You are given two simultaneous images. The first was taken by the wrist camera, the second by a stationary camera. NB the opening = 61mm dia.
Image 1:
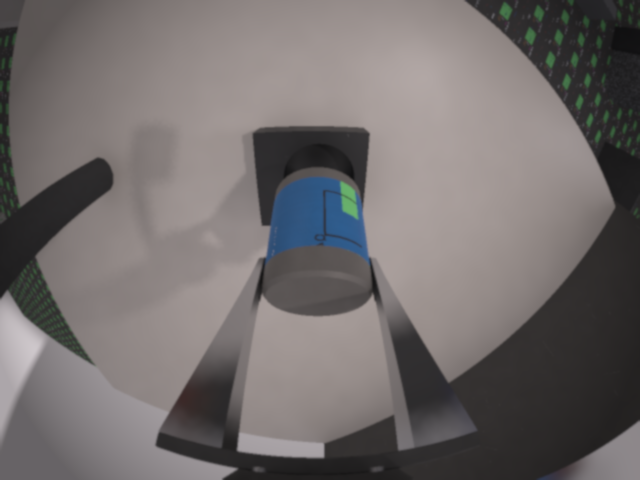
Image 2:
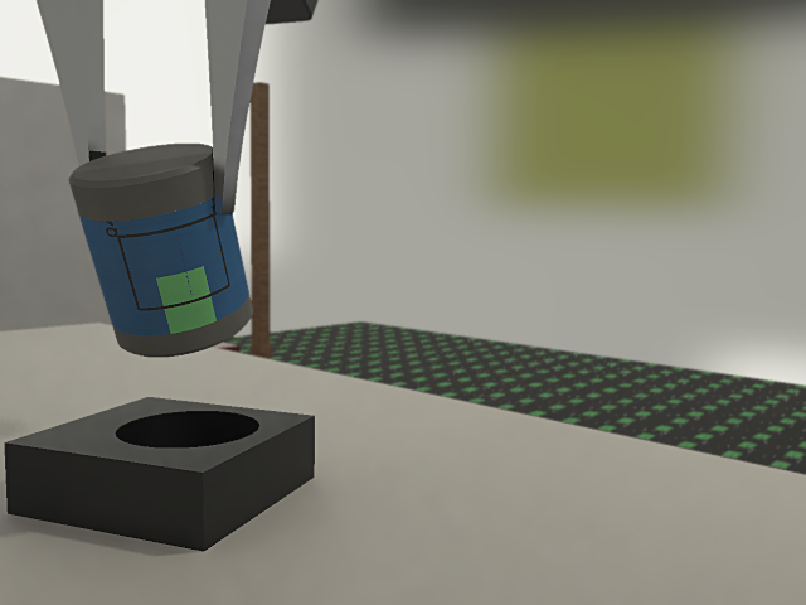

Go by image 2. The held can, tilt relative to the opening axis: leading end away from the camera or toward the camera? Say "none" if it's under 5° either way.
away
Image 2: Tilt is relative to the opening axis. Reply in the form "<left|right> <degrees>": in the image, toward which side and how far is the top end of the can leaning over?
left 12
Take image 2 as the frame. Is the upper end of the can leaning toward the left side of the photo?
Yes
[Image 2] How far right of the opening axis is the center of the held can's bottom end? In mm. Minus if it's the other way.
0
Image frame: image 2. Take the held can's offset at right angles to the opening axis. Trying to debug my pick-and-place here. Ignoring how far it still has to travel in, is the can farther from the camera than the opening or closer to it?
Farther
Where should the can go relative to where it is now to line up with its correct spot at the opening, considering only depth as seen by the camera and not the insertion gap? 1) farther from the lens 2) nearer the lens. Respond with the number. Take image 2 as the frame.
2
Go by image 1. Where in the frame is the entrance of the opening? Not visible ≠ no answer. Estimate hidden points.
(319, 178)
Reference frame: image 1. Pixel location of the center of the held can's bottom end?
(317, 198)
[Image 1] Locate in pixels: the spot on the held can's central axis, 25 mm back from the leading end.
(317, 227)
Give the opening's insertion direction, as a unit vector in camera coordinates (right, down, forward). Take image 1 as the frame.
[-0.01, -0.56, 0.83]
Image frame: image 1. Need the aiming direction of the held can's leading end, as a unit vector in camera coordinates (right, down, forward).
[0.00, -0.81, 0.58]
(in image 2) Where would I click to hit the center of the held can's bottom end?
(187, 326)
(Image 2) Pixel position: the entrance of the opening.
(189, 427)
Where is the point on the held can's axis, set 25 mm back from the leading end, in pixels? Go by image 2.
(173, 274)
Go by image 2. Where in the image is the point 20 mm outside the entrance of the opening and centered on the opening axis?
(188, 383)
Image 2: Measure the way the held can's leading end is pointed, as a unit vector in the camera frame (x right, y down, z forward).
[0.11, 0.90, 0.42]
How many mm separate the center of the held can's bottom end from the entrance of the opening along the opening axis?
45 mm
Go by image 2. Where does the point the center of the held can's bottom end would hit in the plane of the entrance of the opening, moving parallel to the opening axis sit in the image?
(188, 426)
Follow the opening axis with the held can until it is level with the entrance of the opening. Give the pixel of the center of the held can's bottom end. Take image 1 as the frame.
(317, 177)
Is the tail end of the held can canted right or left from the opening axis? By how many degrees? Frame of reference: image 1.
0°
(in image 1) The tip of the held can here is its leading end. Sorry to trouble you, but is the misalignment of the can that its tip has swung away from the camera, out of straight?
No
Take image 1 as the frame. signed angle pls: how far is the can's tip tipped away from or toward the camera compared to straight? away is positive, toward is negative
-20°
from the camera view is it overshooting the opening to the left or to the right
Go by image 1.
to the left
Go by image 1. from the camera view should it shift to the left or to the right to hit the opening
to the right
